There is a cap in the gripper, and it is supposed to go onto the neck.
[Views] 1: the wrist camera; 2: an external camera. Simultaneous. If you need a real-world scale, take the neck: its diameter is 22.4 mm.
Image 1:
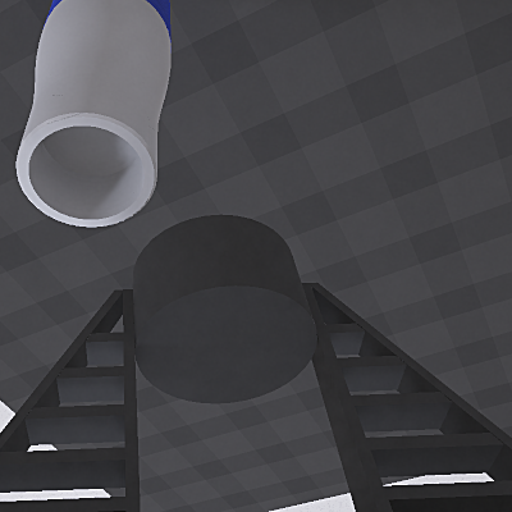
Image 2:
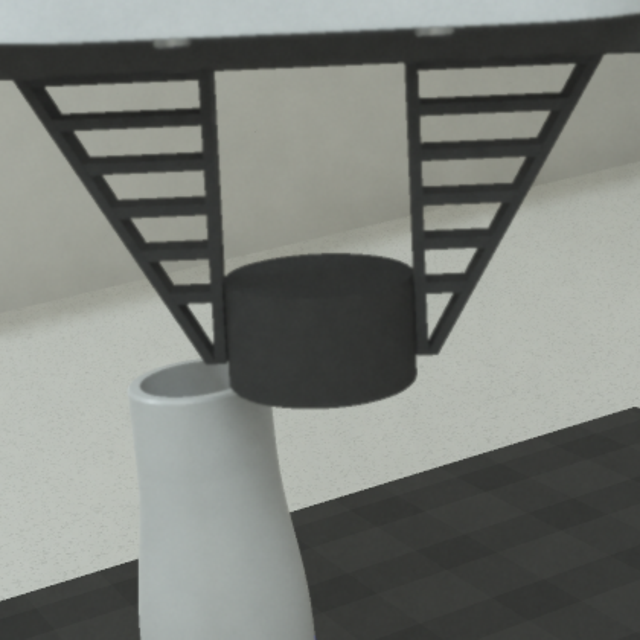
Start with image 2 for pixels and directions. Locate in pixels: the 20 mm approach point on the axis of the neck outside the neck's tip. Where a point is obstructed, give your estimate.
x=182, y=255
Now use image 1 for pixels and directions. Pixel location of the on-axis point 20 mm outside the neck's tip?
x=72, y=263
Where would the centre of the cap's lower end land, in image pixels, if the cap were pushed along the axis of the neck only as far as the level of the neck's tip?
x=211, y=261
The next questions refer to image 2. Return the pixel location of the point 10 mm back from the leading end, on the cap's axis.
x=320, y=312
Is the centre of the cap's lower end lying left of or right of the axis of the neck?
Right
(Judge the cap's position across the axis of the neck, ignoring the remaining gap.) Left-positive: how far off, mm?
-19 mm
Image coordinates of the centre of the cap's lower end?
x=323, y=379
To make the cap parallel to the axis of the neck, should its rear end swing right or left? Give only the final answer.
Left
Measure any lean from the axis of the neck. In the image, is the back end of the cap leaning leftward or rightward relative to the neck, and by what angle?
Rightward, 3.4°
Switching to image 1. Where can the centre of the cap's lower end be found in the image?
x=212, y=275
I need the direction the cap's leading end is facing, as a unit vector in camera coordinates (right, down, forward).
[-0.03, -0.60, 0.80]
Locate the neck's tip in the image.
x=86, y=175
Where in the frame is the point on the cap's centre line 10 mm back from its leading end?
x=220, y=320
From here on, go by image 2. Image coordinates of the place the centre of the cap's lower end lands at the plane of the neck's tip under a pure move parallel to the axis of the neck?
x=325, y=403
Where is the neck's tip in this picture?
x=197, y=378
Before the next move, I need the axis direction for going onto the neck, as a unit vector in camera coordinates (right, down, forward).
[0.10, 0.99, 0.12]
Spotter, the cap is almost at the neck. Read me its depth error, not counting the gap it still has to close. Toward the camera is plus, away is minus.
+20 mm
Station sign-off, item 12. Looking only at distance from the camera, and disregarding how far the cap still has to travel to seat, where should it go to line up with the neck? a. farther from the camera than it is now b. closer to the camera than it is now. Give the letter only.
a
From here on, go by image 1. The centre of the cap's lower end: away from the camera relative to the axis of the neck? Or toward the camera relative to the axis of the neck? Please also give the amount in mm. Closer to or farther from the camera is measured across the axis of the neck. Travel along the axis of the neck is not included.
18 mm away
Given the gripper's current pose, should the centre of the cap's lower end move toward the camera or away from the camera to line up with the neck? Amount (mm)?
18 mm toward
